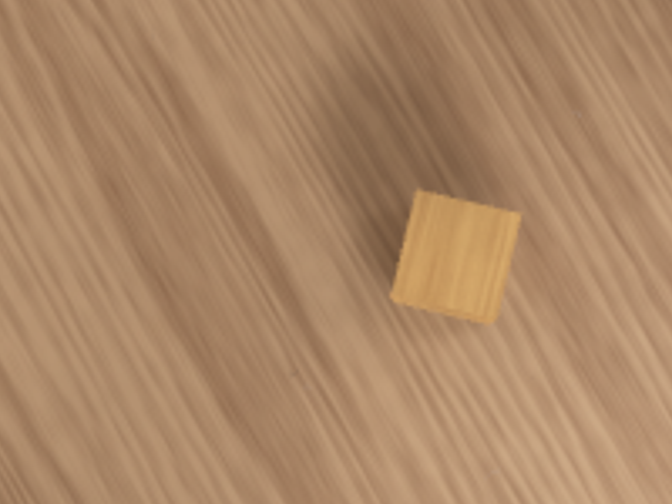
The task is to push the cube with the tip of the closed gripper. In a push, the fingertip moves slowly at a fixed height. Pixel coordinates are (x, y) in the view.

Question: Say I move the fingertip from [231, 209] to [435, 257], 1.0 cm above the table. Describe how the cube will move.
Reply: It slides along with almost no turn.
